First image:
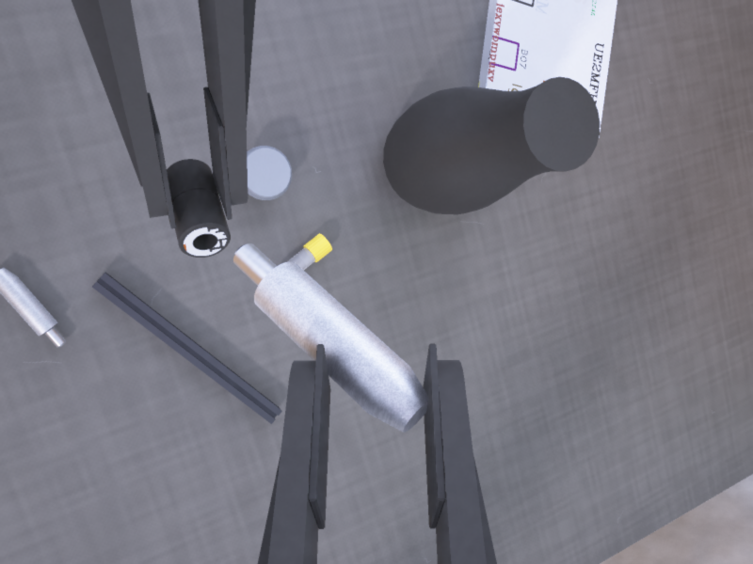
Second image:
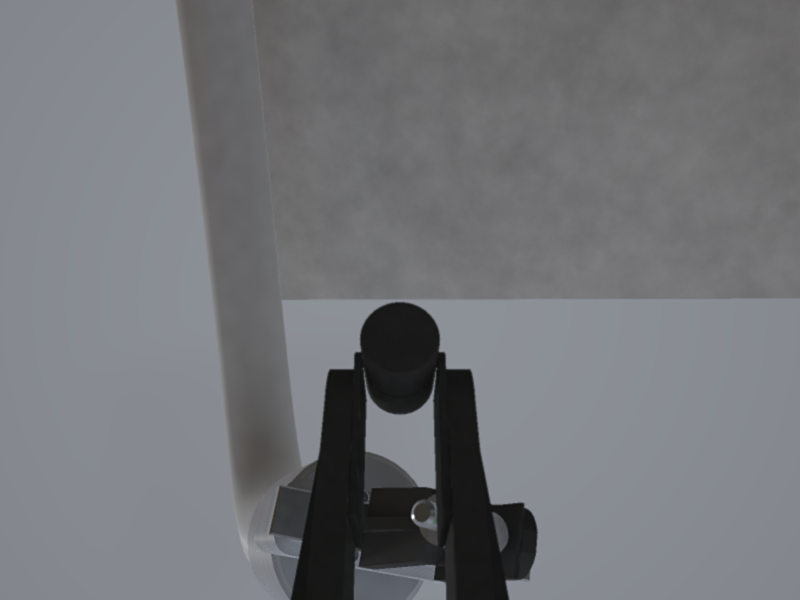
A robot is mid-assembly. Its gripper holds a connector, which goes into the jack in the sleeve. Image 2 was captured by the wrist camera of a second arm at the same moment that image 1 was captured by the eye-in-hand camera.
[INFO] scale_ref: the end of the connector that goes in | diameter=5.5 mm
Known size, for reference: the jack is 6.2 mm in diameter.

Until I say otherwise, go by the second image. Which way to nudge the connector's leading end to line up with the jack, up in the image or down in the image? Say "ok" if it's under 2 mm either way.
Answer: Up
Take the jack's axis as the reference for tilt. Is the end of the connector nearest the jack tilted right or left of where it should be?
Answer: left
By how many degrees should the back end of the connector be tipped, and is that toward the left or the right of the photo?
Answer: 25.2°, toward the left.
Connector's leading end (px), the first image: (241, 252)
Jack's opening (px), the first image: (205, 241)
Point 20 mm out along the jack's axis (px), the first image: (222, 305)
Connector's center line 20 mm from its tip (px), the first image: (306, 312)
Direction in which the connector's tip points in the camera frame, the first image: [-0.71, -0.60, 0.37]
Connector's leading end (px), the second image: (421, 512)
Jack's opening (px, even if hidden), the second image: (399, 382)
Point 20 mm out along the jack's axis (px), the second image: (399, 409)
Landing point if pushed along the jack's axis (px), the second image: (425, 497)
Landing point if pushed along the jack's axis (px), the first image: (219, 176)
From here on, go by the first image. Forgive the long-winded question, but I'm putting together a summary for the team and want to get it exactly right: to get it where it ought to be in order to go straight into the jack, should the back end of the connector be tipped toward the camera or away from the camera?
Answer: Toward
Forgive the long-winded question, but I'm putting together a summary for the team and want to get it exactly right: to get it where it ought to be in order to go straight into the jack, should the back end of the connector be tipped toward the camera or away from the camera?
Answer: Toward
